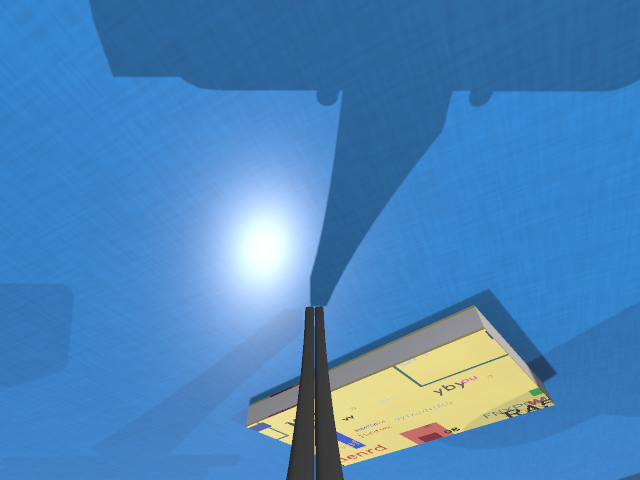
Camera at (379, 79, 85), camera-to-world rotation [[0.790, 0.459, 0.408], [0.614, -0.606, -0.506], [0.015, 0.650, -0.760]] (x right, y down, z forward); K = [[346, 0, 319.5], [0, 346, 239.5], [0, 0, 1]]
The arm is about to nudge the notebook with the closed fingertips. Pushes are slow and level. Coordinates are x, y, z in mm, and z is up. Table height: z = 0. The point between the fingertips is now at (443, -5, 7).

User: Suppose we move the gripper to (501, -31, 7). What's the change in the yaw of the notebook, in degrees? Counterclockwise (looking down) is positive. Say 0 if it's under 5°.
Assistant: 0

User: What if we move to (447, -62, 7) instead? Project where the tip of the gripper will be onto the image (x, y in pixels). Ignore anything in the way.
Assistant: (246, 383)

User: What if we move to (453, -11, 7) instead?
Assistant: (324, 335)

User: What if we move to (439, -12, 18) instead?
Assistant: (294, 350)

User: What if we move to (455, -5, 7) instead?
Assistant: (339, 329)

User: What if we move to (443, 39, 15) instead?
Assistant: (405, 267)
